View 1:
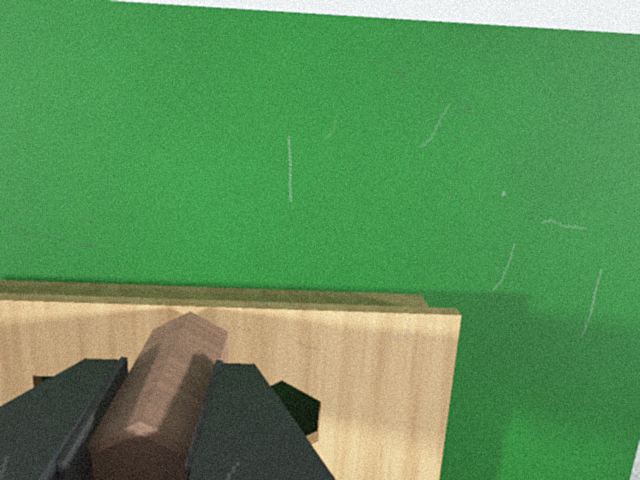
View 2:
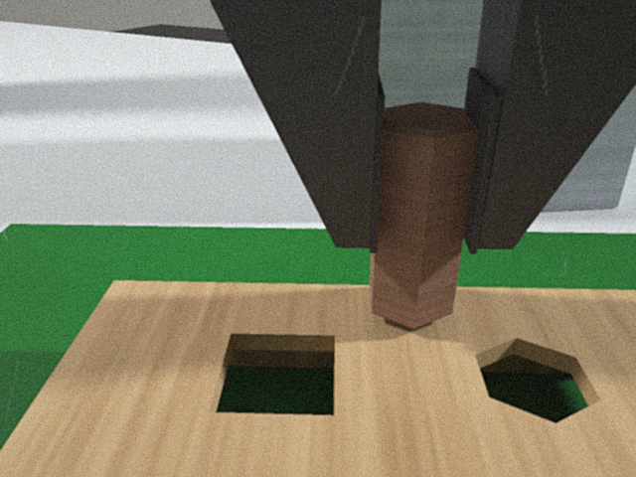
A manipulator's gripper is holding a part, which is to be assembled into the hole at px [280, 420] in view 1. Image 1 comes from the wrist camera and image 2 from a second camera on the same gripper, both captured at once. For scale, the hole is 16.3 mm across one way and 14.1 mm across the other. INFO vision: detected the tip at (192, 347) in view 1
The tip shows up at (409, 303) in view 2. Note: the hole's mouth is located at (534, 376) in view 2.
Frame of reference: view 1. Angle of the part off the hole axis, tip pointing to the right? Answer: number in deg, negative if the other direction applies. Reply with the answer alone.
0
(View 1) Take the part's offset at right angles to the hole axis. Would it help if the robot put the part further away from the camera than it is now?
Yes
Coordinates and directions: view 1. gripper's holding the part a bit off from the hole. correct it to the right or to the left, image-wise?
to the right
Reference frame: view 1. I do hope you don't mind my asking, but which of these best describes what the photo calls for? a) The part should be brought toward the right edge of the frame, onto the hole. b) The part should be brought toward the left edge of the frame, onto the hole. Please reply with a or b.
a
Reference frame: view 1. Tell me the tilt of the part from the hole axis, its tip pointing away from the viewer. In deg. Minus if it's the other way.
-2
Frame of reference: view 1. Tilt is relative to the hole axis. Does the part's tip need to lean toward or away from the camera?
It needs to lean away from the camera.
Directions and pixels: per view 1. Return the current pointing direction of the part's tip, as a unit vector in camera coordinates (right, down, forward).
[-0.03, -0.31, 0.95]
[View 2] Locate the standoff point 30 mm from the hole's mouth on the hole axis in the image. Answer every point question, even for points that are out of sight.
(587, 165)
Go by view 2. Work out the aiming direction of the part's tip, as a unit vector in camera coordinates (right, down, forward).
[0.01, 0.86, 0.50]
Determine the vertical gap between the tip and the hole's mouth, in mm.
1
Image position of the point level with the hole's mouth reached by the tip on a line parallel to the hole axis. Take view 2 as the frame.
(408, 309)
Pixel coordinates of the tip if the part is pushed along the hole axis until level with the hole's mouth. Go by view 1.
(193, 343)
